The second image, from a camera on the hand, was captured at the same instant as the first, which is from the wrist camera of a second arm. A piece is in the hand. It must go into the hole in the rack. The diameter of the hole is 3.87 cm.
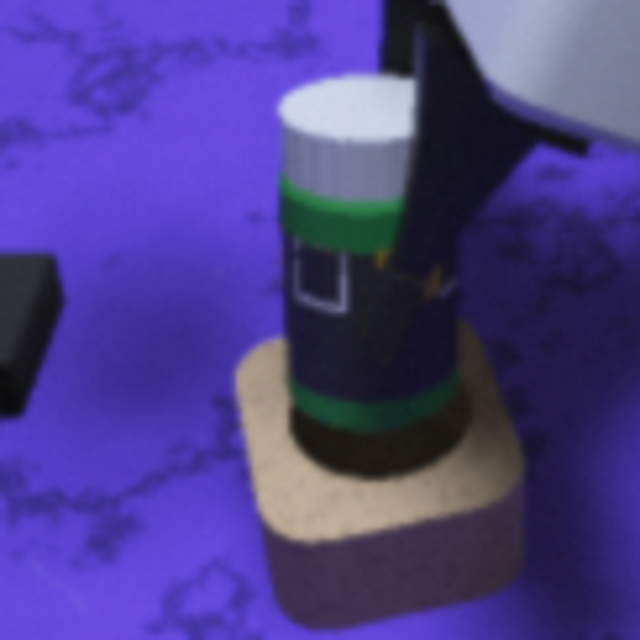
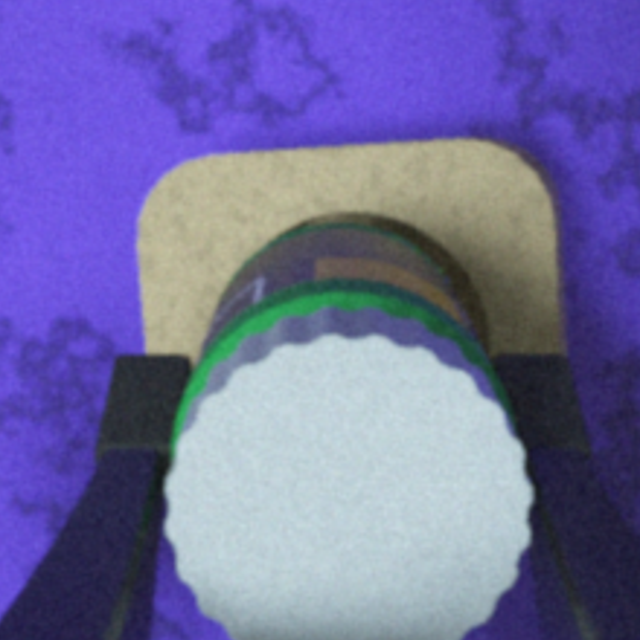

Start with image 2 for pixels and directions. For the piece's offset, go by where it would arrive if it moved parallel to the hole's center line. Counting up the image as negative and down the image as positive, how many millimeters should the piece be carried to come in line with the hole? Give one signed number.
+1.2 mm

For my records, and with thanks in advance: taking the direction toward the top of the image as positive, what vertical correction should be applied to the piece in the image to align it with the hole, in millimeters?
-1.2 mm

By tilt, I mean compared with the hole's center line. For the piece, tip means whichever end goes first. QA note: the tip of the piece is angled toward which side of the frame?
Left

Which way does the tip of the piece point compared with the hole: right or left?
Left

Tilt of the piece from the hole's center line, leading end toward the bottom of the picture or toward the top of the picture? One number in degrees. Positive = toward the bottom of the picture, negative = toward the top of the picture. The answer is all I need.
-4

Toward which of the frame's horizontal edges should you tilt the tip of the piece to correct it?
Toward the bottom edge
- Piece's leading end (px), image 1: (373, 389)
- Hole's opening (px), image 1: (380, 411)
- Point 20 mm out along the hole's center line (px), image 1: (374, 340)
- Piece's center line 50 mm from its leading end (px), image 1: (368, 163)
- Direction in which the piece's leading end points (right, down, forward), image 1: [-0.02, 0.91, 0.42]
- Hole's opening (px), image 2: (353, 346)
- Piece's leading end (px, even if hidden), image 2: (337, 347)
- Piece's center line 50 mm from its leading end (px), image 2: (345, 469)
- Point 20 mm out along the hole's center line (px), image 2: (324, 373)
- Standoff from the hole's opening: 7.4 mm
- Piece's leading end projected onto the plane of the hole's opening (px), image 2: (348, 338)
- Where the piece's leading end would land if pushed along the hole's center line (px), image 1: (375, 415)

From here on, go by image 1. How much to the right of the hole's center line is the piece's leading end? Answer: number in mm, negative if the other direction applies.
-1.1

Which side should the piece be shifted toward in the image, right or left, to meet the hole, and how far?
Right, 1.1 mm
